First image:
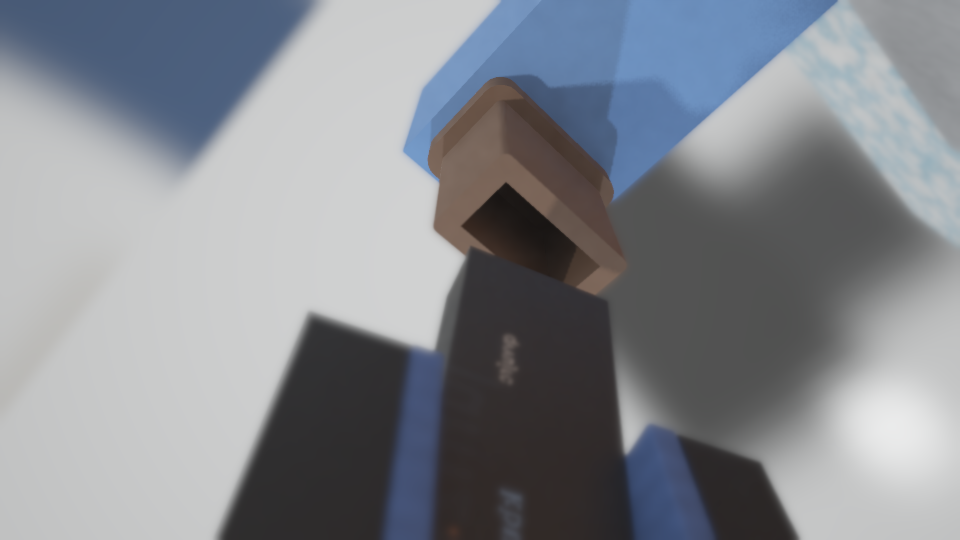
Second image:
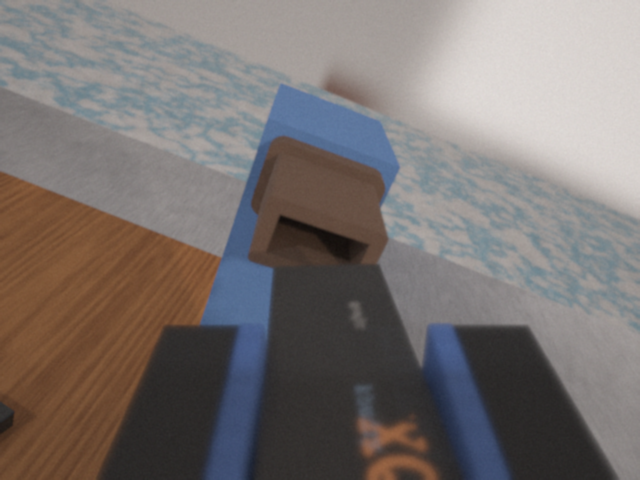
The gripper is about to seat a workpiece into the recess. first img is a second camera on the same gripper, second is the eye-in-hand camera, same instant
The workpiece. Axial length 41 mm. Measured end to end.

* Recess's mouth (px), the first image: (531, 246)
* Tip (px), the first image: (526, 296)
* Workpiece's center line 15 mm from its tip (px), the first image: (519, 408)
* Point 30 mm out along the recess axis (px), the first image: (557, 435)
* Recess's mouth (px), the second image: (317, 248)
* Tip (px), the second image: (326, 285)
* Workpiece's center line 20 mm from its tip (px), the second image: (339, 376)
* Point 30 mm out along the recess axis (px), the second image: (317, 388)
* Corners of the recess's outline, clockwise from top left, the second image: (279, 214), (370, 244), (352, 280), (265, 252)
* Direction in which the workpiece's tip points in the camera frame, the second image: [-0.05, -0.37, 0.93]
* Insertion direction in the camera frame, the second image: [0.00, -0.47, 0.88]
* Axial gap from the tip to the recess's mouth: 11 mm
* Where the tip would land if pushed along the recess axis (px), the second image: (325, 246)
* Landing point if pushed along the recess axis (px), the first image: (520, 244)
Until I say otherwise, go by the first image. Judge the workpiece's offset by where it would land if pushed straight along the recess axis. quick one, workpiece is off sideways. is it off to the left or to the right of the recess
to the left
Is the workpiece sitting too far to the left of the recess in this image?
Yes
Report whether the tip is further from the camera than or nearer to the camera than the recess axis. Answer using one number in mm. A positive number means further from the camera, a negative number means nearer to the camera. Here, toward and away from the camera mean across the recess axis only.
0
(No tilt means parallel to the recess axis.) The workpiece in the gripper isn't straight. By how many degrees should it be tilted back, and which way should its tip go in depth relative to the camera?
4.1°, tip away from the camera
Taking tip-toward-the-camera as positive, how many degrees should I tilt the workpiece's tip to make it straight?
-4.1 degrees
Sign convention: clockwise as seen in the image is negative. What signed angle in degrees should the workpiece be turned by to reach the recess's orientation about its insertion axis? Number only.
-20.8
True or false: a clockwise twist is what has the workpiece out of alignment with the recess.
False
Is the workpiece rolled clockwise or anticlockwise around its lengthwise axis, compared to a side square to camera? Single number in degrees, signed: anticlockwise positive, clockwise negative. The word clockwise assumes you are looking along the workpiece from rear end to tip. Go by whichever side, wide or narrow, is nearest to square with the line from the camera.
-21.7
